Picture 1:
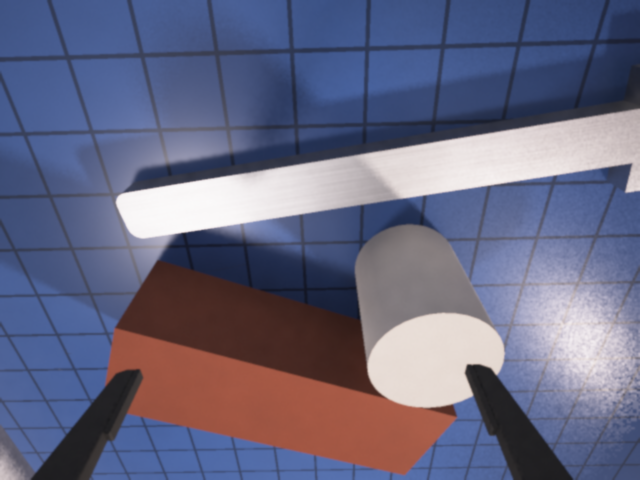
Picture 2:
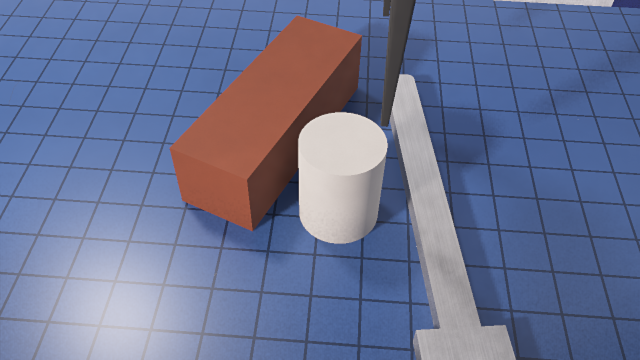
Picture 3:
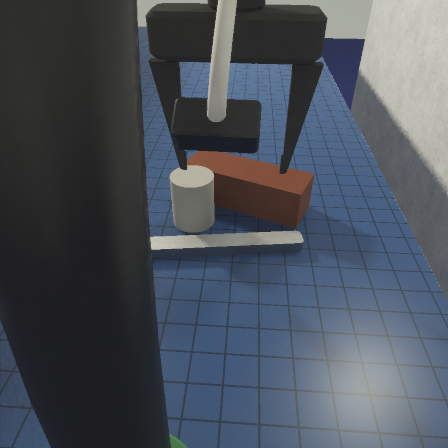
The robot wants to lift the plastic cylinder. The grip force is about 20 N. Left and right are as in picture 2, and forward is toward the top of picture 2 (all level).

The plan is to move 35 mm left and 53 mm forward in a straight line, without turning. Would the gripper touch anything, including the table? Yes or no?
No
